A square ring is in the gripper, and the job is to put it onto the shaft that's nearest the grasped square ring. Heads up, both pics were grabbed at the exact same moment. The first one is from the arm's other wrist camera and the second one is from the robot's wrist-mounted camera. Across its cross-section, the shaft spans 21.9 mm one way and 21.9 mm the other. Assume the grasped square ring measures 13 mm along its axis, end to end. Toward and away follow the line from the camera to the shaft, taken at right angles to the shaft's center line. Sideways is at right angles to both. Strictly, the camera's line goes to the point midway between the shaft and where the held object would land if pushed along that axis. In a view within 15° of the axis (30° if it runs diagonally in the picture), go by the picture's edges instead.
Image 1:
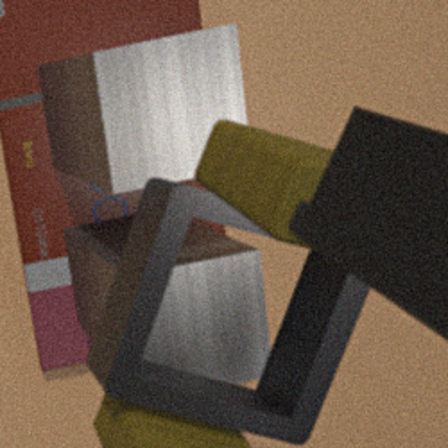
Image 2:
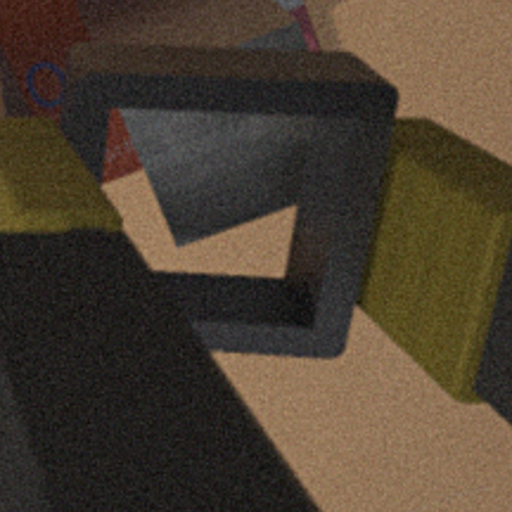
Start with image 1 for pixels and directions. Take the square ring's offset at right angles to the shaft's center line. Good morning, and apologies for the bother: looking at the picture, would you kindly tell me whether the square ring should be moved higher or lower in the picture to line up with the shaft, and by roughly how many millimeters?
Lower, by 6.2 mm
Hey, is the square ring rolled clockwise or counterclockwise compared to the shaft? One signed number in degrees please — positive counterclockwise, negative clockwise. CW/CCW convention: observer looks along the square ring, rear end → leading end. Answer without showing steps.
-26.7
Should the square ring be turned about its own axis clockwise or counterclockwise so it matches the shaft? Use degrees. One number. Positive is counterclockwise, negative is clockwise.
26.7
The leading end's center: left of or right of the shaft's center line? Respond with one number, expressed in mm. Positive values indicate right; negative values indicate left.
-1.2
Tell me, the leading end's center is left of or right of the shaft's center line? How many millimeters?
Left, 1.2 mm
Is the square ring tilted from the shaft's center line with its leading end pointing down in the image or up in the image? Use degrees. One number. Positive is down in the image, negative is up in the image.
0.0
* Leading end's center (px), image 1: x=210, y=299
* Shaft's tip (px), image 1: x=200, y=327
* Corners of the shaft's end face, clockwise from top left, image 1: x=125, y=276, x=260, y=249, x=273, y=376, x=144, y=401
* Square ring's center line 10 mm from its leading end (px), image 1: x=235, y=315
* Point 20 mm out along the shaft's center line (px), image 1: x=250, y=364
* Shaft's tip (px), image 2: x=234, y=139
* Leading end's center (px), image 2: x=192, y=178
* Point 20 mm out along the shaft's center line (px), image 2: x=276, y=202
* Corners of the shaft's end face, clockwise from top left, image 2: x=113, y=96, x=297, y=20, x=355, y=183, x=176, y=248
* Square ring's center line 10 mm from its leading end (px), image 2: x=209, y=211
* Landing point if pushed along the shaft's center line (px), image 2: x=183, y=159
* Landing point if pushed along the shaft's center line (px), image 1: x=196, y=290
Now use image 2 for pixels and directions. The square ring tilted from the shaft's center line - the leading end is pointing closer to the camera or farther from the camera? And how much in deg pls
0.0 degrees
